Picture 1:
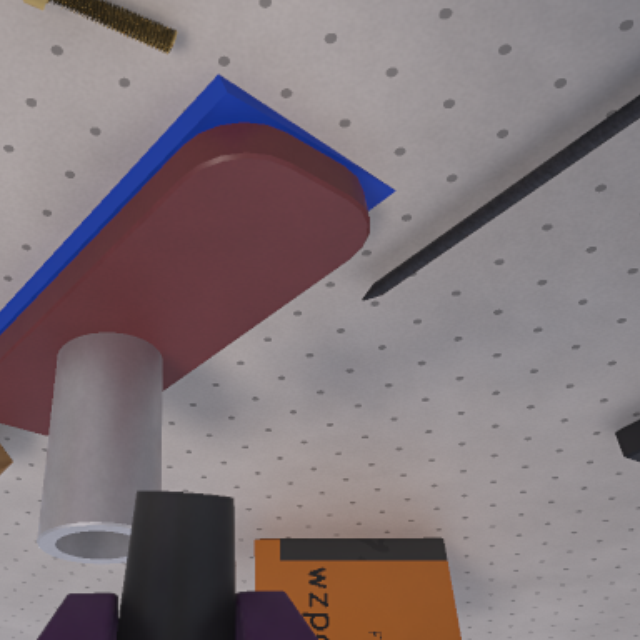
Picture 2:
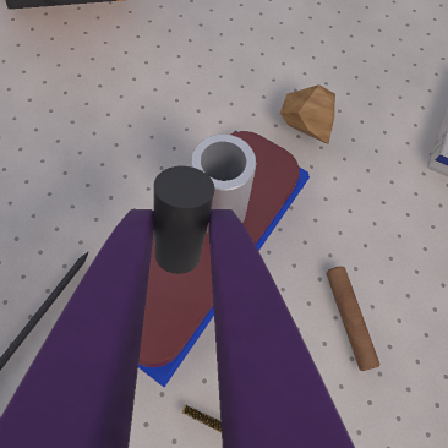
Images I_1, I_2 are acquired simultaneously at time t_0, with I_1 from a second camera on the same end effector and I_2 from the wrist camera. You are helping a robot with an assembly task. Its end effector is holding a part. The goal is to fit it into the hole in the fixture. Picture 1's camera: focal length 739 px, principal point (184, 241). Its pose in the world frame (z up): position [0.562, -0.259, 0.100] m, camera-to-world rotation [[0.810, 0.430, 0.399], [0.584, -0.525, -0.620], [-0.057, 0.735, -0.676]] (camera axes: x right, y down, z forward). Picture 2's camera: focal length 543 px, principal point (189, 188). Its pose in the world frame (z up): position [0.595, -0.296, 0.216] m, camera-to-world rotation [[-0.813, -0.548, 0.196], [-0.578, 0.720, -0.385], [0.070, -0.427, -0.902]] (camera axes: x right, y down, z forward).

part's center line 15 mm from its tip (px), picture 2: (180, 223)
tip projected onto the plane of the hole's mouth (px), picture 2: (177, 261)
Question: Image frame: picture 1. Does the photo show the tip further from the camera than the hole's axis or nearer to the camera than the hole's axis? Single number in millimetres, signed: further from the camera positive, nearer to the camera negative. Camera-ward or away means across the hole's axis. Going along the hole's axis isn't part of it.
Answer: -38.2
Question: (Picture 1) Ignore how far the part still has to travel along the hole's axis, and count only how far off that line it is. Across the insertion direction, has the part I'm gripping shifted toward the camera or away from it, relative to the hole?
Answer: It has shifted toward the camera.
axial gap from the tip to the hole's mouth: 4.8 mm
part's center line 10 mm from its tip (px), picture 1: (180, 571)
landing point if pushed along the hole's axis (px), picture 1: (184, 462)
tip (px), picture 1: (185, 494)
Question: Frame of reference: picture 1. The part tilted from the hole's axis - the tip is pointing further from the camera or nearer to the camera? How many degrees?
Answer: 18° nearer
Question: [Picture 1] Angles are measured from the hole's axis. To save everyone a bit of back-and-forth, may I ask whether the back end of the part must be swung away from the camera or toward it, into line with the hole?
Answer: Toward
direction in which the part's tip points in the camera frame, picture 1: [0.07, -0.93, 0.37]
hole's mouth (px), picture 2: (223, 160)
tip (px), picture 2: (177, 255)
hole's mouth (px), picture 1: (99, 545)
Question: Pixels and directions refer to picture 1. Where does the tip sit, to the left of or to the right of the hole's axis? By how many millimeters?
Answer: 13.7 mm right
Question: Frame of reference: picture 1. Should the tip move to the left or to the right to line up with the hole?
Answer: left
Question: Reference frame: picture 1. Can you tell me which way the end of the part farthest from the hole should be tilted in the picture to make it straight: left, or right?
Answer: Right
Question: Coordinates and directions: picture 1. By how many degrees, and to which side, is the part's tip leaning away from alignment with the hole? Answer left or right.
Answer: 3 degrees, right
